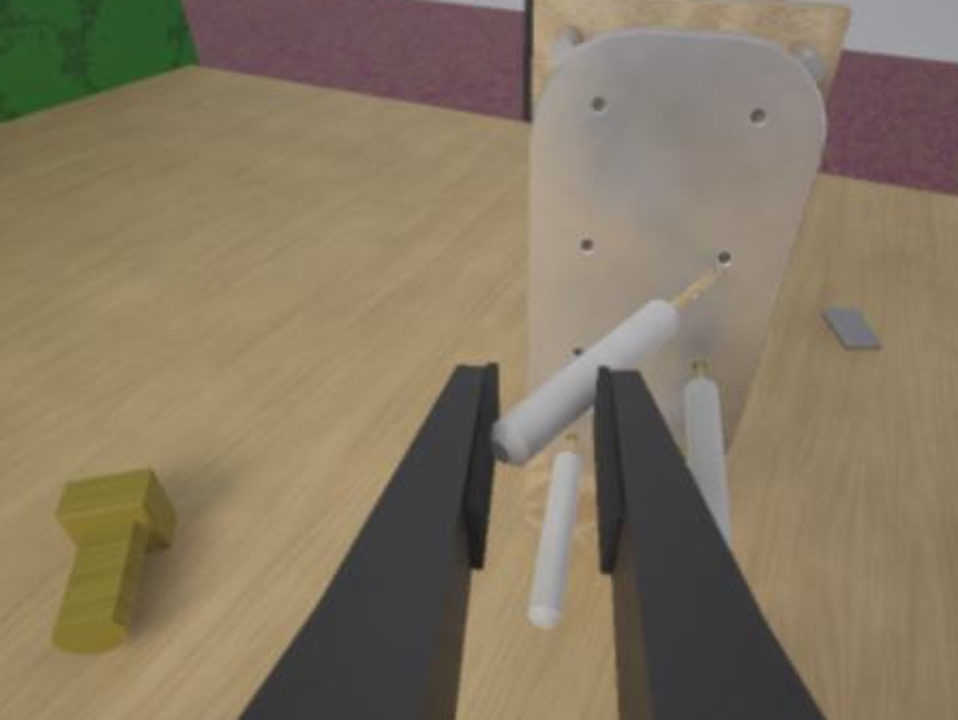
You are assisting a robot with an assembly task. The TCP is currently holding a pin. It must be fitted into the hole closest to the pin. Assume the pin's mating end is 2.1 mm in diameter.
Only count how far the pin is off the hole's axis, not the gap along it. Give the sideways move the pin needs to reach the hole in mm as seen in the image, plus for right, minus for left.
+1.2 mm

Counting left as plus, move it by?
-1.2 mm

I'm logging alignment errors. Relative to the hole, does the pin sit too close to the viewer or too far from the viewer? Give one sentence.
It sits too far from the viewer.

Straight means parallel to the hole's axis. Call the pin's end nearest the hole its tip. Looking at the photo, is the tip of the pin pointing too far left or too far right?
It's pointing too far right.

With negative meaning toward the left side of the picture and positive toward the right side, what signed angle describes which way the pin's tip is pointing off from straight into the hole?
+26.5°

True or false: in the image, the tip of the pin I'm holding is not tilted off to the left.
True

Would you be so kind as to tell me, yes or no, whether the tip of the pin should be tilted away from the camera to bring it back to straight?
No

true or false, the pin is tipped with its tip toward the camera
false
